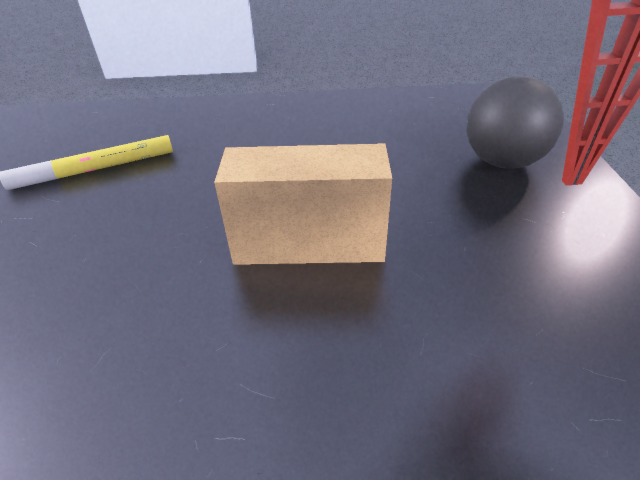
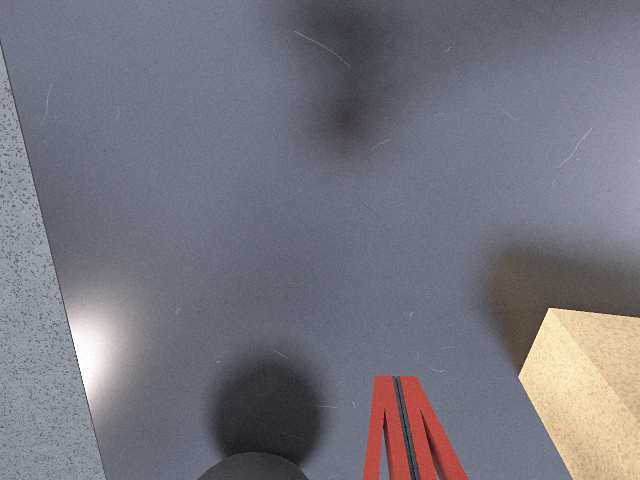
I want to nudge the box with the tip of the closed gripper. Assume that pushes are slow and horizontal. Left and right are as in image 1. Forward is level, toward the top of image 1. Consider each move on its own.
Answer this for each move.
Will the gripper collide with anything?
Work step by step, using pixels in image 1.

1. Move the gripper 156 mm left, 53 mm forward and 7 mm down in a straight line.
Path of the gripper's tip: [571, 182] to [269, 149]
Height above the table: 85 mm to 77 mm
Nothing is in the way.
Answer: No

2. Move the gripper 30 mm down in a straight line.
Path of the gripper's tip: [571, 182] to [553, 228]
Height above the table: 85 mm to 55 mm
Nothing is in the way.
Answer: No

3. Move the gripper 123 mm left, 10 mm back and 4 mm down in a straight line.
Path of the gripper's tip: [571, 182] to [326, 207]
Height above the table: 85 mm to 80 mm
Nothing is in the way.
Answer: No
